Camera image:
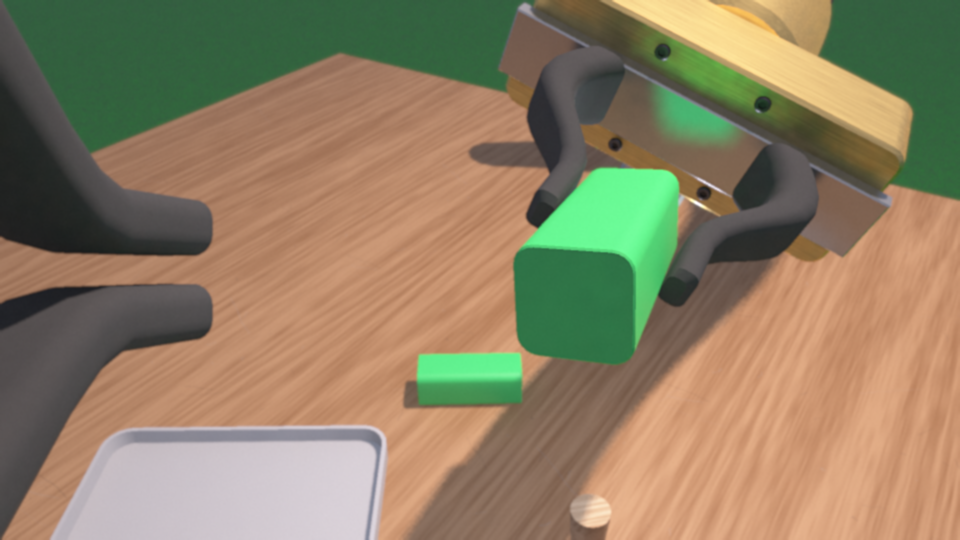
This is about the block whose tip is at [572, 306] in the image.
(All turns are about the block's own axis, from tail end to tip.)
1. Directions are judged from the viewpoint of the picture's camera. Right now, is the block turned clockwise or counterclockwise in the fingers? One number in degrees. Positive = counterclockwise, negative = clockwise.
28
